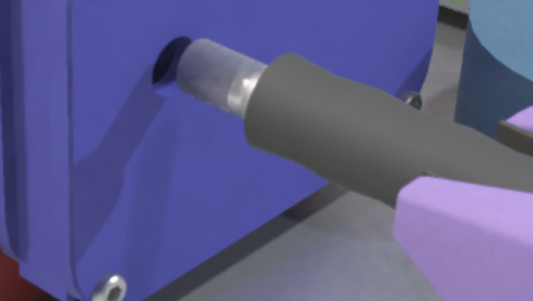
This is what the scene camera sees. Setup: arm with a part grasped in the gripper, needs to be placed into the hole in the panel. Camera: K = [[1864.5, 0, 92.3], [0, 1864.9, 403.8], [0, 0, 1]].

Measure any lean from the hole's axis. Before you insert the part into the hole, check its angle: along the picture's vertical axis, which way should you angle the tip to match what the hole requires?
Up

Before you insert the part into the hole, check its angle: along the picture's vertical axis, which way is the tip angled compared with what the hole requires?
Down

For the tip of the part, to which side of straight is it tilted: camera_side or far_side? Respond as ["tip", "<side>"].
["tip", "camera_side"]

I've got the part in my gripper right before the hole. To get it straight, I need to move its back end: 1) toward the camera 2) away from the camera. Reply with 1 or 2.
1

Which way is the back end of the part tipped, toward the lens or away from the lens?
Away from the lens

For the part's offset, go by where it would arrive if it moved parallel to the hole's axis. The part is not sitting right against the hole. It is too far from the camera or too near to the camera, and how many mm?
Too near to the camera, by 0.9 mm.

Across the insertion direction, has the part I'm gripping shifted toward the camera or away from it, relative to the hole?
It has shifted toward the camera.

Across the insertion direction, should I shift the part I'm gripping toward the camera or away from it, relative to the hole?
I should shift it away from the camera.

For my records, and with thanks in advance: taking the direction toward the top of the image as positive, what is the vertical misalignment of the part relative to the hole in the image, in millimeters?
+1.1 mm

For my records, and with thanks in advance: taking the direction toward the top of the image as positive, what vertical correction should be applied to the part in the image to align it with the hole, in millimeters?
-1.1 mm
